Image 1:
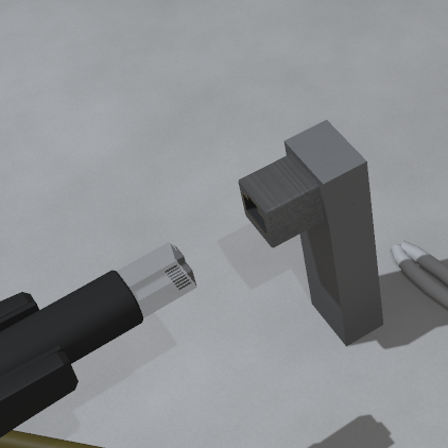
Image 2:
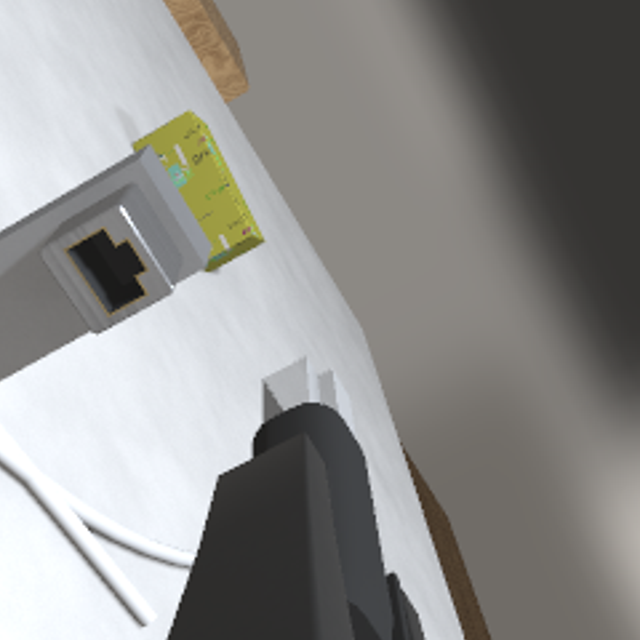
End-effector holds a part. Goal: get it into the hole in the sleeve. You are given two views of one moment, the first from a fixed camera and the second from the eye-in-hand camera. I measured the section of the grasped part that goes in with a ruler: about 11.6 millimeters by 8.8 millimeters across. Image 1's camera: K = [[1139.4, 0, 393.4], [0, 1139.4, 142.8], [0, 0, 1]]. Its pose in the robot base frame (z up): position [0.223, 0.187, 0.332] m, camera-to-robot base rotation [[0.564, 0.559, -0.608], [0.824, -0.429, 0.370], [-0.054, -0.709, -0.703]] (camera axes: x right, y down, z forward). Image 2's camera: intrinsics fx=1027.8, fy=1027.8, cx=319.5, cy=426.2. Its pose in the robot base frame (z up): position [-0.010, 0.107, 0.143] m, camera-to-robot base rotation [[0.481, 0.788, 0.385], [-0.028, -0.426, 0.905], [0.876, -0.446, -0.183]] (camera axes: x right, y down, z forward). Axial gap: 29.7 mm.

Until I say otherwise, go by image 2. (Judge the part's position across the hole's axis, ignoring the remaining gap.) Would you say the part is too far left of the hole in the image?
No

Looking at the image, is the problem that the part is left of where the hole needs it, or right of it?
It's right of it.

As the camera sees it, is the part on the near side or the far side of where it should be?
the far side

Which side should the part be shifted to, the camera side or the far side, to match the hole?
The camera side, 1 mm.
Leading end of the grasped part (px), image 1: (183, 264)
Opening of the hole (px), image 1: (255, 214)
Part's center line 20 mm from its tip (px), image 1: (110, 305)
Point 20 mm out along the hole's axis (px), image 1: (191, 247)
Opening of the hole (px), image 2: (106, 272)
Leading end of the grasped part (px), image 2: (305, 400)
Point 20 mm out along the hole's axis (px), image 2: (83, 313)
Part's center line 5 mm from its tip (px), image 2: (306, 417)
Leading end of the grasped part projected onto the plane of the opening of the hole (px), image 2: (302, 327)
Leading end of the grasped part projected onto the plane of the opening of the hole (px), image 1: (287, 209)

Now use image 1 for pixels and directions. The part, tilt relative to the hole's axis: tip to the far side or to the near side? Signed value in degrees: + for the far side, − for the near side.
1

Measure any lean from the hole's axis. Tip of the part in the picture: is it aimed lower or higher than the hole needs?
higher

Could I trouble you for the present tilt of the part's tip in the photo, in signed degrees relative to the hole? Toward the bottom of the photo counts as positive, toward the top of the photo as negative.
-2°
